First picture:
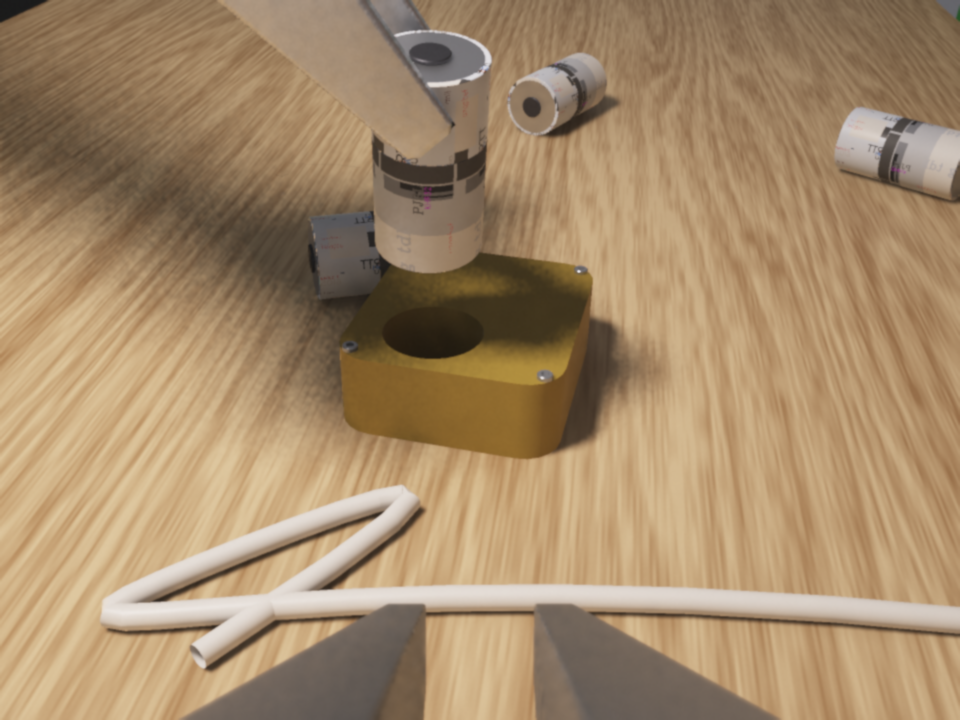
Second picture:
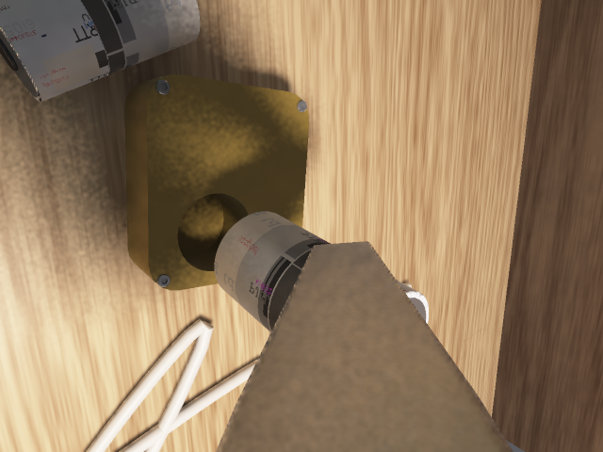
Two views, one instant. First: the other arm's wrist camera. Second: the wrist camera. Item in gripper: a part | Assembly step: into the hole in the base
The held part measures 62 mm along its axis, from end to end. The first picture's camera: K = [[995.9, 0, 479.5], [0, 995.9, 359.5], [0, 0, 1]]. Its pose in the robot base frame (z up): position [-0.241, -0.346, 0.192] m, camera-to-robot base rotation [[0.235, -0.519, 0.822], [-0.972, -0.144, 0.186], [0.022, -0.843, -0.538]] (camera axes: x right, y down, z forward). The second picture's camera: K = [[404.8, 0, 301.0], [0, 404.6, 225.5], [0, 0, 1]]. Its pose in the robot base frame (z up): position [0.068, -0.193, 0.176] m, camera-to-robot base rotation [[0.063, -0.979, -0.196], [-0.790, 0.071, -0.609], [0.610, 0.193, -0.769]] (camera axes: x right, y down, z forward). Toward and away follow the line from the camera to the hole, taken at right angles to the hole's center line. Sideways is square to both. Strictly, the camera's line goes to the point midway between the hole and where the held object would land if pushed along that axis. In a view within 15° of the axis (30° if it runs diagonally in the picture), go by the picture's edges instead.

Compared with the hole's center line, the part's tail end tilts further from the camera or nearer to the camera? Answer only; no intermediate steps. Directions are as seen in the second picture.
further
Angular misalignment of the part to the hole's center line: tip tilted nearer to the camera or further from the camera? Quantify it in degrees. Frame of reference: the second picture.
nearer, 8°
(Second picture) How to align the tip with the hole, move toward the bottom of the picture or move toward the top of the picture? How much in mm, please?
up, 1 mm
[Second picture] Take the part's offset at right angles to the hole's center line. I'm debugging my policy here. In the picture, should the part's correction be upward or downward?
Upward
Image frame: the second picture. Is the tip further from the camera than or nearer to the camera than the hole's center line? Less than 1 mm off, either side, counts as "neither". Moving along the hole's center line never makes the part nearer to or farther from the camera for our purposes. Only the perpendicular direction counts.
neither
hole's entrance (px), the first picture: x=433, y=331
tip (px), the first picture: x=428, y=241
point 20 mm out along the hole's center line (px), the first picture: x=432, y=277
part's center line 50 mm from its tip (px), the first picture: x=430, y=93
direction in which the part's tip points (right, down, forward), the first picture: [-0.04, 0.73, 0.68]
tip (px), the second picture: x=255, y=254
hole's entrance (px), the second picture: x=216, y=232
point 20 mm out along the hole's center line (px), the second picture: x=239, y=243
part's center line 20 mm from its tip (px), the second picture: x=290, y=279
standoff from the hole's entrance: 33 mm
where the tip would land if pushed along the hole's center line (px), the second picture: x=214, y=235
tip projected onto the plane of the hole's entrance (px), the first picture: x=429, y=332
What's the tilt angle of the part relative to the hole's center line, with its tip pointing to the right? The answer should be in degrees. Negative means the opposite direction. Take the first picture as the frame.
-1
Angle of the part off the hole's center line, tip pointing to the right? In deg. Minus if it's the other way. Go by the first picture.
-1
